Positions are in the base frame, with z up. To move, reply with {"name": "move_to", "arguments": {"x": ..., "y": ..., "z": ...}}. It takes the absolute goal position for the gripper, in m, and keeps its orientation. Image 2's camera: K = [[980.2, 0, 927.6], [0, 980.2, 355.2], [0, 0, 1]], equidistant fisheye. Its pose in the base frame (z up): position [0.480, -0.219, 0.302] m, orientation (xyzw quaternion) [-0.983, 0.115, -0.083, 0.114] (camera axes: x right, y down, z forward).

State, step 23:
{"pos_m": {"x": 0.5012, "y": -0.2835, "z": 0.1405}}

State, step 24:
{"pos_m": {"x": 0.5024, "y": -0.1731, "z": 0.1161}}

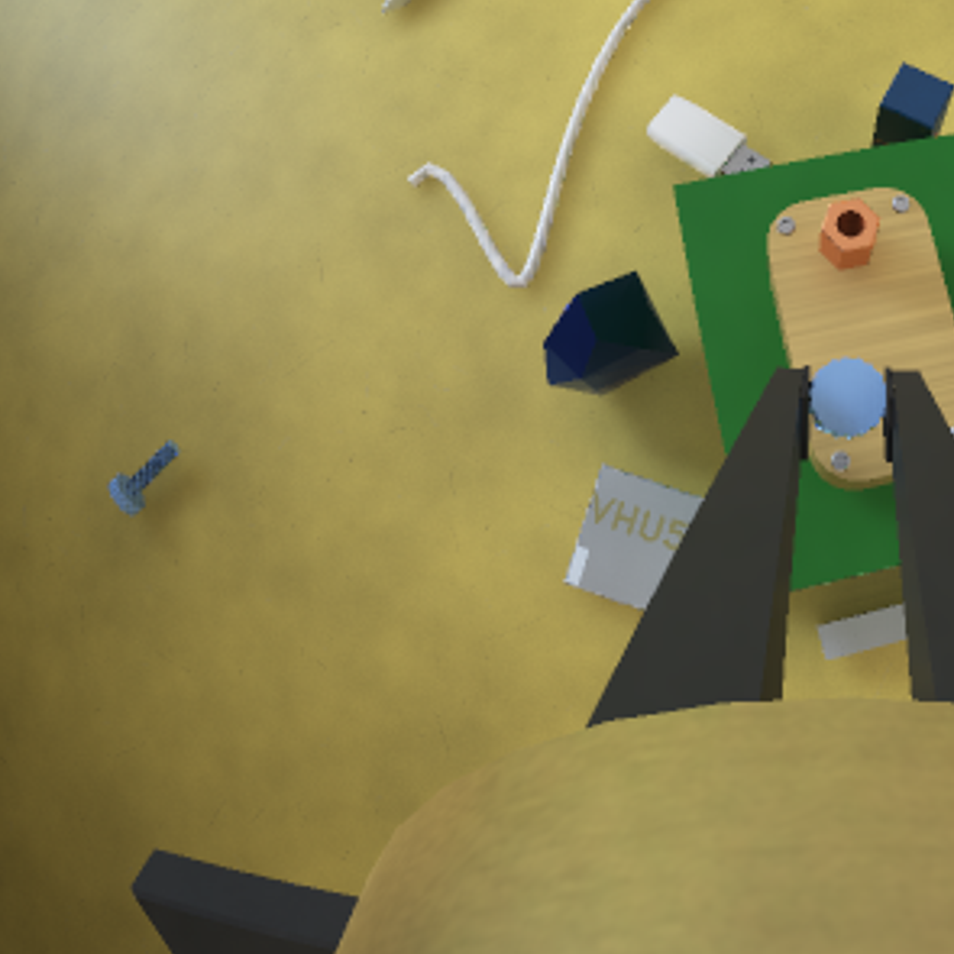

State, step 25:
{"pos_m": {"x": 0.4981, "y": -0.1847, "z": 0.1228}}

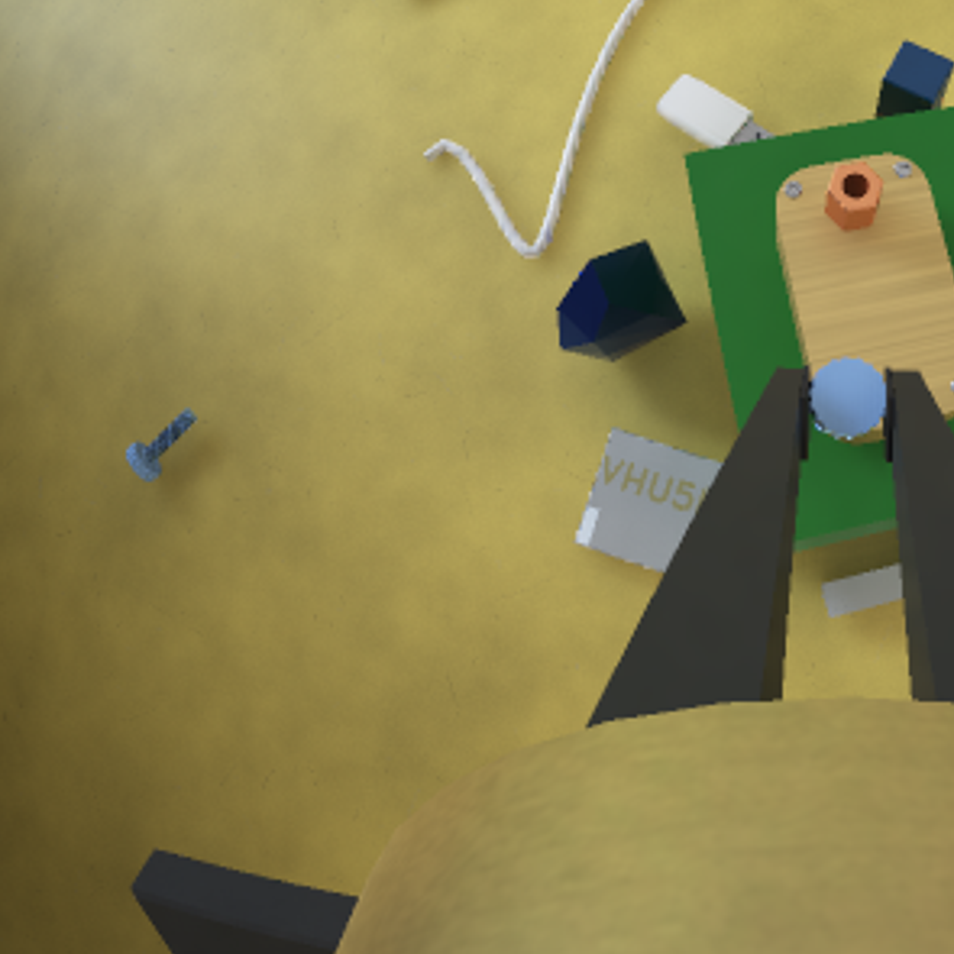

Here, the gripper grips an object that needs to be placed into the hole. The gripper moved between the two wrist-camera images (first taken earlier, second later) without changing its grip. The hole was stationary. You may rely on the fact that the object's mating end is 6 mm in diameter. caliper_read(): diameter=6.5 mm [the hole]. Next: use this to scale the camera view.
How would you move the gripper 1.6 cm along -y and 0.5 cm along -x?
{"name": "move_to", "arguments": {"x": 0.4931, "y": -0.2007, "z": 0.1228}}
